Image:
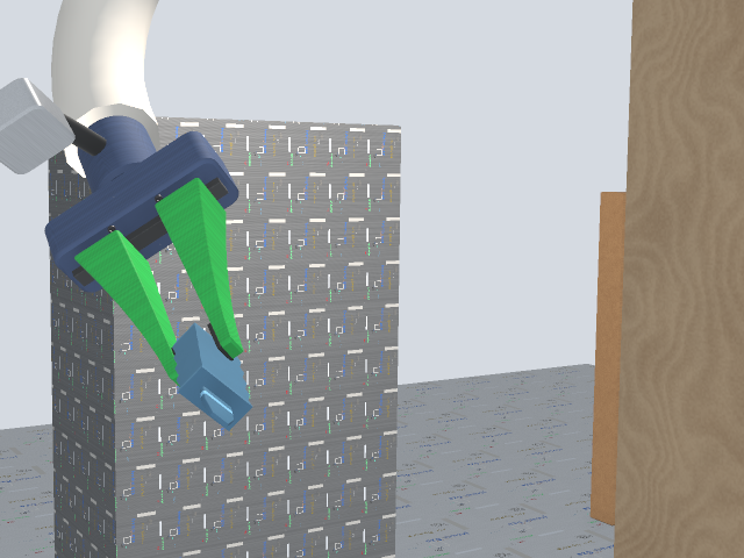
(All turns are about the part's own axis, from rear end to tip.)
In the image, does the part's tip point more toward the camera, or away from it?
toward

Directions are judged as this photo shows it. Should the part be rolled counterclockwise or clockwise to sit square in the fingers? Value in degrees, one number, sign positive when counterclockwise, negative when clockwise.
-13

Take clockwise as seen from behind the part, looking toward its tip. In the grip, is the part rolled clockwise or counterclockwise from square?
clockwise
